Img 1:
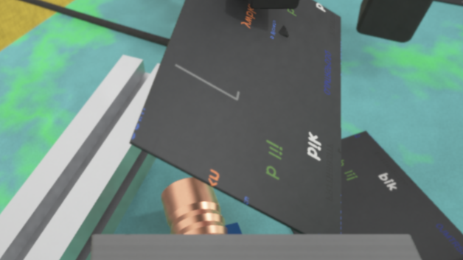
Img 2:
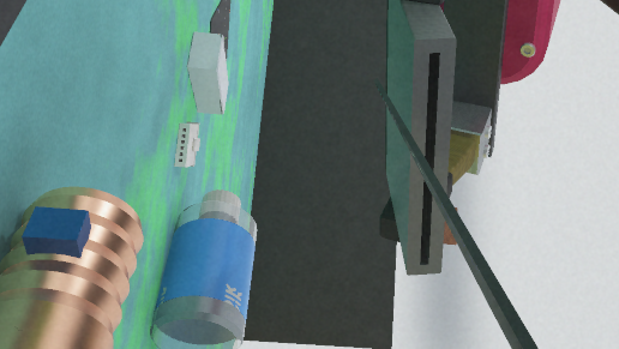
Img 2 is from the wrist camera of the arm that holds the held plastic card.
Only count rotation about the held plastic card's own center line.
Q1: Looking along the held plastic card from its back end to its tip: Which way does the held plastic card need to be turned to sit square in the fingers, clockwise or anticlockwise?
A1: clockwise
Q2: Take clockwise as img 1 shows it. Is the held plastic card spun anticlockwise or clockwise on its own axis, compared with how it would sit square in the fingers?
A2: clockwise
